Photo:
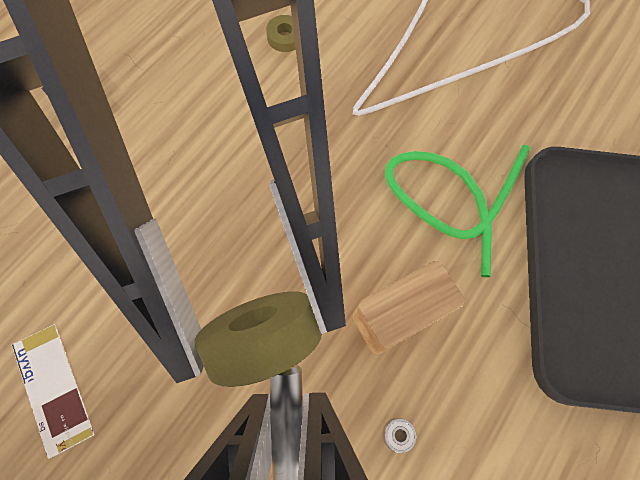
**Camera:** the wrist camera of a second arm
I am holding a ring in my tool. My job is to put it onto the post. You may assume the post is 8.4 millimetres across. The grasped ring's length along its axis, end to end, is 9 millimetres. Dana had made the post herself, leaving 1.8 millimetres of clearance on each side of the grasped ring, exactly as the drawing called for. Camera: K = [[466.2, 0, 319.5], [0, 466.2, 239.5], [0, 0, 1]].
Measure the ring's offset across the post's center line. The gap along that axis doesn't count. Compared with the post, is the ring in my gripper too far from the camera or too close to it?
It's too close to the camera.
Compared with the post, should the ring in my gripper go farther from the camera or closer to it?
It should go farther from the camera.
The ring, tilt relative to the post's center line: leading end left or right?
right
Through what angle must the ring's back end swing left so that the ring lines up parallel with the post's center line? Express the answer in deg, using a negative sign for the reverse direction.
-17
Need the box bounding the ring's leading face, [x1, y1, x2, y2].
[208, 322, 321, 387]
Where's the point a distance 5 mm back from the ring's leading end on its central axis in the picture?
(258, 333)
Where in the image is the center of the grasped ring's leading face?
(265, 352)
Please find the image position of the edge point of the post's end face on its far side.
(285, 361)
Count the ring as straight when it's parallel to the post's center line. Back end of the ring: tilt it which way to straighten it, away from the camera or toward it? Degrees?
Away from the camera, 8°
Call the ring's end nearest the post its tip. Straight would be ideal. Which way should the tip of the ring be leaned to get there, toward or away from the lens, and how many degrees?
Toward the lens, 8°
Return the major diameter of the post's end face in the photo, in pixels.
24 px
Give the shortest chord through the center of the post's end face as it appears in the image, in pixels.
7 px
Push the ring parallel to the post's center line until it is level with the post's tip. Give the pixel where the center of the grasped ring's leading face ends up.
(266, 376)
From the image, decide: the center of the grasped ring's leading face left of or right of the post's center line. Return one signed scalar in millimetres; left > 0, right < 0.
5
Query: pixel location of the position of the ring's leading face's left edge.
(209, 371)
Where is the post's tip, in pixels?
(285, 365)
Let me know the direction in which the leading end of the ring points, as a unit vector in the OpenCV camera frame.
[0.31, 0.93, 0.21]
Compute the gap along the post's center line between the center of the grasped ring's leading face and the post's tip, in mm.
6 mm
